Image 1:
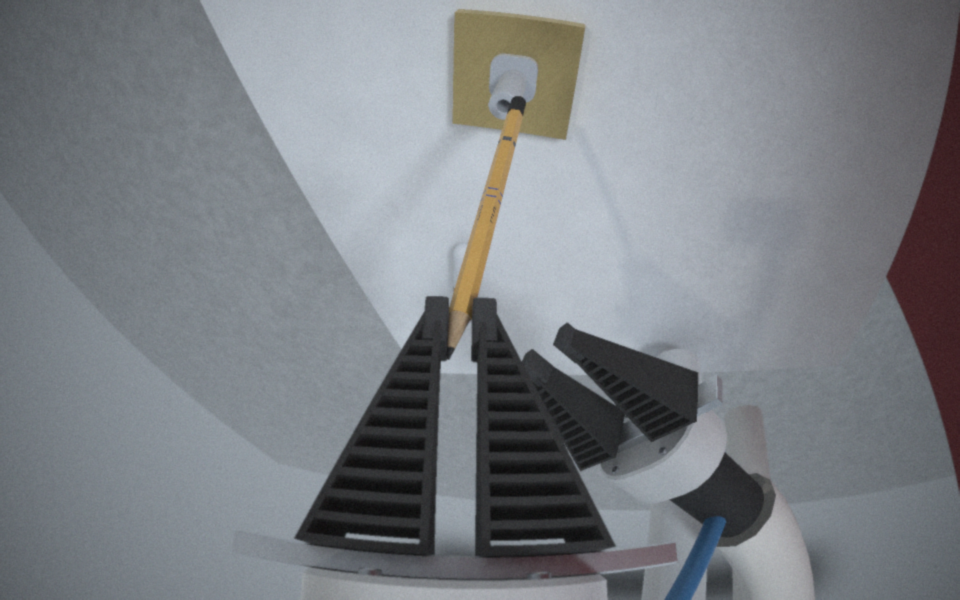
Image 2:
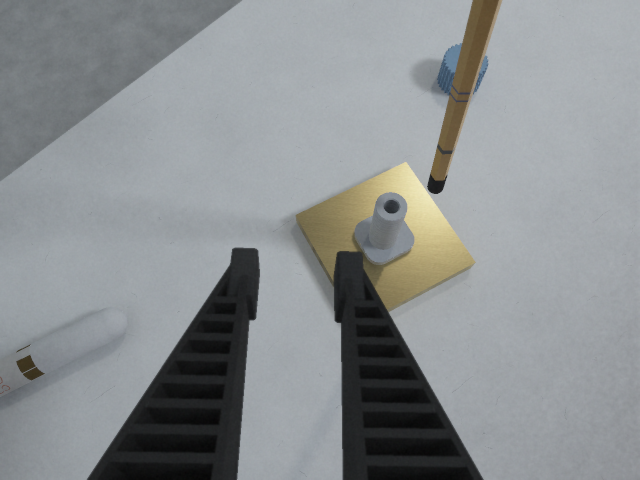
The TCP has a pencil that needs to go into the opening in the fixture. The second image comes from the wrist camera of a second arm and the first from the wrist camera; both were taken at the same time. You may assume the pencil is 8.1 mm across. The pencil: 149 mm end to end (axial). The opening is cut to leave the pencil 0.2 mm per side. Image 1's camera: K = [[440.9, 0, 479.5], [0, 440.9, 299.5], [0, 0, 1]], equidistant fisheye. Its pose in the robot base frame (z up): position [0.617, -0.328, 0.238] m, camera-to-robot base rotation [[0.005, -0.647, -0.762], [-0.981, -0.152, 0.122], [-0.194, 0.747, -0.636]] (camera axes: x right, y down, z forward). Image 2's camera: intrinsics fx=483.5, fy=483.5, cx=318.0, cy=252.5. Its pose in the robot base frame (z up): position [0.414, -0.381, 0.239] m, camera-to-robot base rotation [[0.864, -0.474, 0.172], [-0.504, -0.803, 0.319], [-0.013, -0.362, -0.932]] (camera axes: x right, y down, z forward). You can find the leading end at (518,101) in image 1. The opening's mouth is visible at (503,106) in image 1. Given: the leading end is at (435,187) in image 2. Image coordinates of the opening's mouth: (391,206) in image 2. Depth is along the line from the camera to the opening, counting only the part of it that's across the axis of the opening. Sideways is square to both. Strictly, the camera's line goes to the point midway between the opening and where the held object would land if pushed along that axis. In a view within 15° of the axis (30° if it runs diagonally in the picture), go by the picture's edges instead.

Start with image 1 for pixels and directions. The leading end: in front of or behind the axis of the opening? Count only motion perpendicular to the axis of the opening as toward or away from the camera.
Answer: In front

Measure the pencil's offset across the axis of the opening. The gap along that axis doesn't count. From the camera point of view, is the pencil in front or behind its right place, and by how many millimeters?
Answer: In front, 17.6 mm

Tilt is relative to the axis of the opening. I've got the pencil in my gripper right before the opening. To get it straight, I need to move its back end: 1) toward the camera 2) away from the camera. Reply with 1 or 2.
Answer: 1

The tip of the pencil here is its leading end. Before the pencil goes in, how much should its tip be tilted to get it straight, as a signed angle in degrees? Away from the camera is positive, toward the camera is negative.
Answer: +6°

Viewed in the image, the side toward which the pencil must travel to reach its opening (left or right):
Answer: Left
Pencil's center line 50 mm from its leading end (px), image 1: (503,156)
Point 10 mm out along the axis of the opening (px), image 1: (500,113)
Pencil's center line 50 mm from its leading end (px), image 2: (450,133)
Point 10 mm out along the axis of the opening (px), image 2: (393,197)
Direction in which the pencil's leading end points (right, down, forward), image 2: [0.10, 0.32, 0.94]
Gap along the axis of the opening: 24.6 mm
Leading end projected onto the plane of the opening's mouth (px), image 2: (425,209)
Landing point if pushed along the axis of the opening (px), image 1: (524,85)

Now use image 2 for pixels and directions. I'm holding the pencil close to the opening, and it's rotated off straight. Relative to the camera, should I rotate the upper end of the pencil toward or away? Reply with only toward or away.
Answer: away

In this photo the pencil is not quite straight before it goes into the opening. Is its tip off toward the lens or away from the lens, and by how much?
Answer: Away from the lens, 4°
